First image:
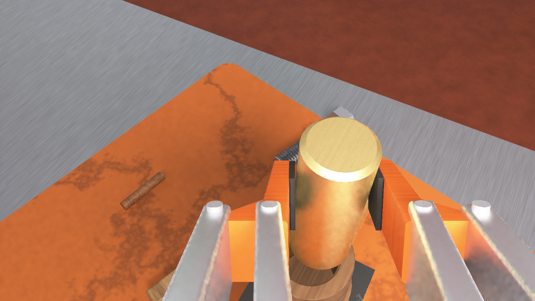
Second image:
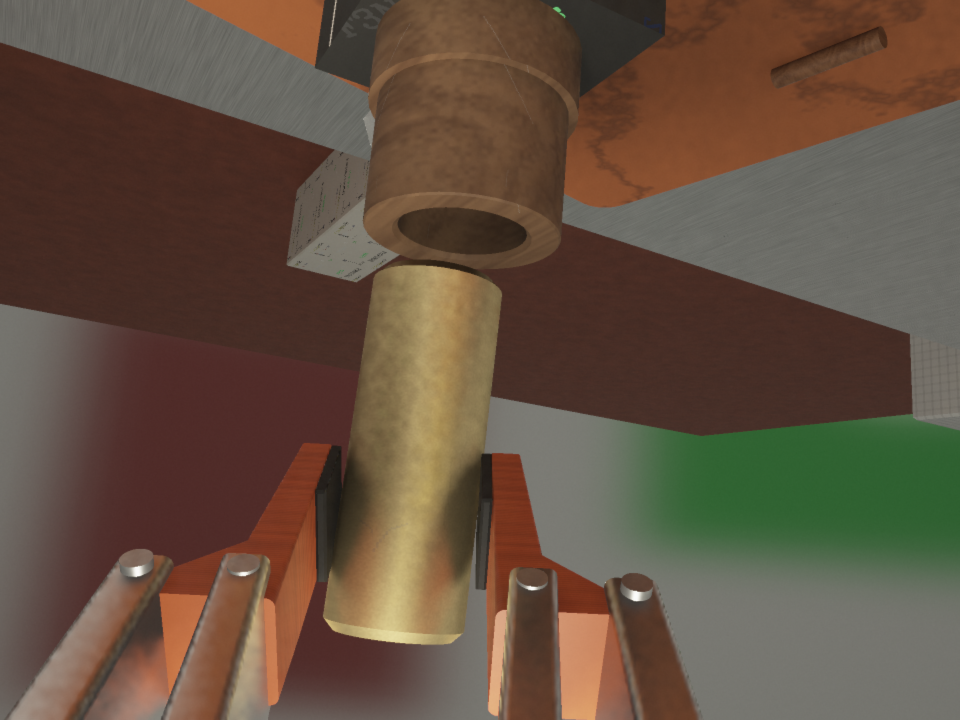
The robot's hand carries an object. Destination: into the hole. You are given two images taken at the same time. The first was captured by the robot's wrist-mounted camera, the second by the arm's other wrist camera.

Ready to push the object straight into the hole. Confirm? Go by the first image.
Not yet. Move the object 3.5 mm left and 2.4 mm closer to the camera. Then guide it straight in.

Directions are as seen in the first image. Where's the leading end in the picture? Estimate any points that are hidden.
x=319, y=242

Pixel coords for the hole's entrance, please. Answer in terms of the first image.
x=309, y=255

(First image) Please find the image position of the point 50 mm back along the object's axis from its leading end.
x=333, y=179

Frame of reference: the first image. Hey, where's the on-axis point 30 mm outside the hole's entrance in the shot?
x=313, y=223

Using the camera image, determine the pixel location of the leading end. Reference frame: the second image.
x=439, y=279

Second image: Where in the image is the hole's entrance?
x=461, y=236

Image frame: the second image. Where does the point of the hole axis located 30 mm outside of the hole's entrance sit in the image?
x=448, y=377

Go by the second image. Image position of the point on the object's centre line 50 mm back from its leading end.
x=407, y=523

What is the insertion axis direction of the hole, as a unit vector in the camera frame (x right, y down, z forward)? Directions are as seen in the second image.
[0.08, -0.97, 0.22]

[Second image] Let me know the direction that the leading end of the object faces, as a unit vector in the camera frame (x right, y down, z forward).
[0.11, -0.97, 0.23]

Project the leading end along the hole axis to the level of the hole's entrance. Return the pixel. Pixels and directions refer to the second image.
x=443, y=237

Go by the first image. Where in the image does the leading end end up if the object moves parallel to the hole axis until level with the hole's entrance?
x=317, y=251

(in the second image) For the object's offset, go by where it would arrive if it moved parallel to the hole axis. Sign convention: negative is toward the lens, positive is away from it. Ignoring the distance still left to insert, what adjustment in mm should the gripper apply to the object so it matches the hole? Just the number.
-1.9

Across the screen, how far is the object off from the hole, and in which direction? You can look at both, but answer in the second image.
3.8 mm to the left
